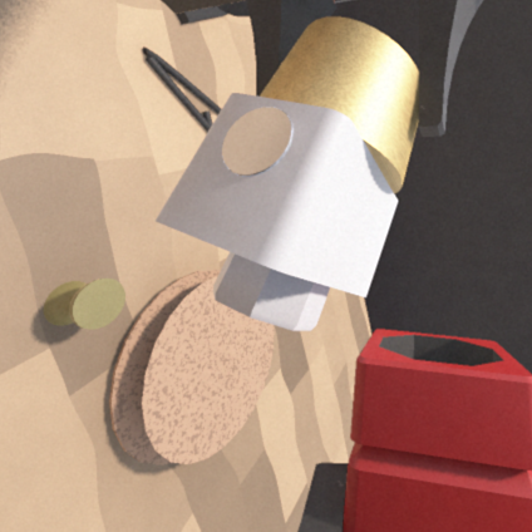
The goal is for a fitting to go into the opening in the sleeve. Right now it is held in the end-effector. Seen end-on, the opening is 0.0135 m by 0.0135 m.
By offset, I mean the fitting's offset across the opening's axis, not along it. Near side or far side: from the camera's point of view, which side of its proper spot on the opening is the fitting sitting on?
Far side
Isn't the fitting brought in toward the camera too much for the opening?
No
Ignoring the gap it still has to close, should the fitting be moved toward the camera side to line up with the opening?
Yes
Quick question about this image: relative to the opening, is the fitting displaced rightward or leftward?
It's displaced leftward.
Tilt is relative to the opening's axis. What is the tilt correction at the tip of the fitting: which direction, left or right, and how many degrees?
Right, 16°
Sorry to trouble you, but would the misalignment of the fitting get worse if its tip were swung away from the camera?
No
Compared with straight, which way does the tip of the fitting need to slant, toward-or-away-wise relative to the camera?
Away from the camera
